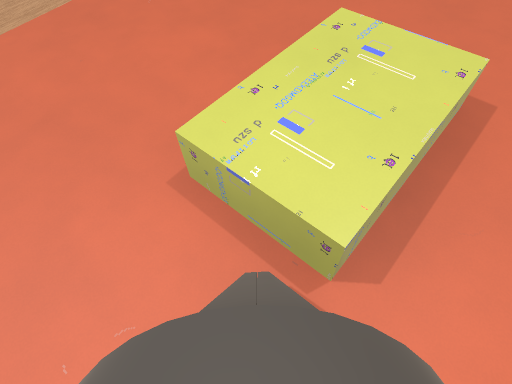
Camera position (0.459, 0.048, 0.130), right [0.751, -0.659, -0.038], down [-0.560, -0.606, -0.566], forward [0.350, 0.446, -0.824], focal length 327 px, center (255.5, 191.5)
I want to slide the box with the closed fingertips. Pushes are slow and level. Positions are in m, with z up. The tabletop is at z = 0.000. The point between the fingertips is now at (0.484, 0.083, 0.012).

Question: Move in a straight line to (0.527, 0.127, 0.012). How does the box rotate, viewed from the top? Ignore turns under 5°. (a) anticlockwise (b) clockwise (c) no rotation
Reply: b

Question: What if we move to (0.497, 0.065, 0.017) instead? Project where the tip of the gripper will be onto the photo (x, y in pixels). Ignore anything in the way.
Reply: (319, 286)
